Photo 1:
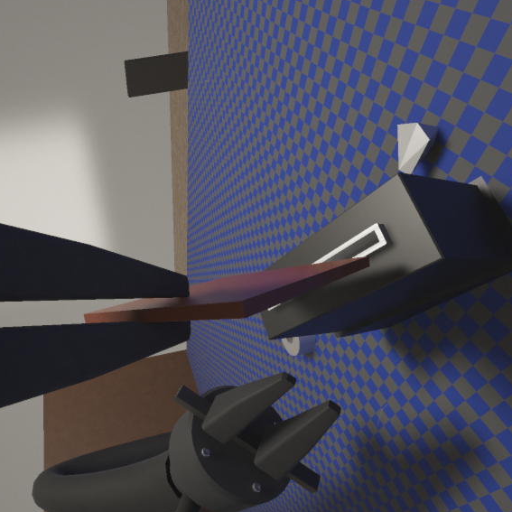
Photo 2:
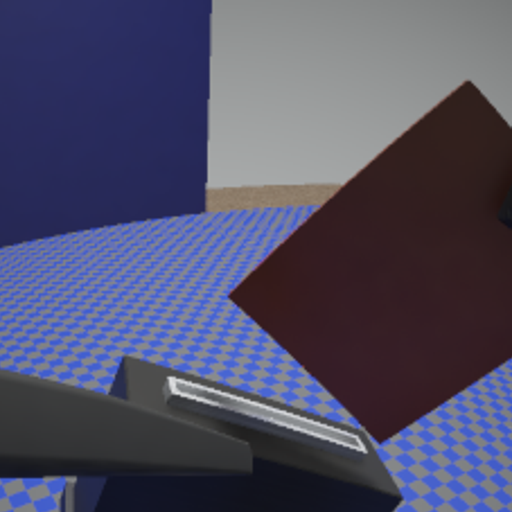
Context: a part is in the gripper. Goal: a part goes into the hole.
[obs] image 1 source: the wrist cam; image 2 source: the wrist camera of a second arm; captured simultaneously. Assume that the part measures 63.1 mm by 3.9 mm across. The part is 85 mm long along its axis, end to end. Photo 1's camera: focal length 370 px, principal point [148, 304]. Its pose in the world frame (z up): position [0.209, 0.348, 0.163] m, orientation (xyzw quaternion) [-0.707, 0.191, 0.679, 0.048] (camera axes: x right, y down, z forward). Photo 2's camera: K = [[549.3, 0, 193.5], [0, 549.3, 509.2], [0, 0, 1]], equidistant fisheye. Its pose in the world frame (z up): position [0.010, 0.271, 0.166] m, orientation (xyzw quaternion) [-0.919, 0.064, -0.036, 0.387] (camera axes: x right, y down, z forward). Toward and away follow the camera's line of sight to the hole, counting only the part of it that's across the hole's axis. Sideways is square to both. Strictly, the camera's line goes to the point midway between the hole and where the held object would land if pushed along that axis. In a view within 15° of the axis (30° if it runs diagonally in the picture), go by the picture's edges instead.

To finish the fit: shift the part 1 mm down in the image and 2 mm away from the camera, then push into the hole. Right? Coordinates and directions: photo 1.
Not yet. Tilt the part's rear end 8° up in the image and 18° away from the camera, pivoting on its leading end. Twist it 21° counterclockwise, as seen from its rear end. Then make that move, and push it straight in.
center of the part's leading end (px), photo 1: [288, 272]
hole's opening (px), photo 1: [313, 273]
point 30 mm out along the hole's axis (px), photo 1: [263, 274]
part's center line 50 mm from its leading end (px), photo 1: [220, 292]
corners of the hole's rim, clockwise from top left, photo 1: [266, 296], [374, 229], [380, 241], [269, 306]
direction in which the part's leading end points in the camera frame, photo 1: [0.72, -0.20, 0.67]
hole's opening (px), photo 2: [275, 416]
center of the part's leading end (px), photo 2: [309, 370]
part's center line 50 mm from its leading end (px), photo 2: [447, 263]
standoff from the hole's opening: 17 mm
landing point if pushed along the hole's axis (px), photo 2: [281, 417]
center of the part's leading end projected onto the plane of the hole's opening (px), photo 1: [317, 271]
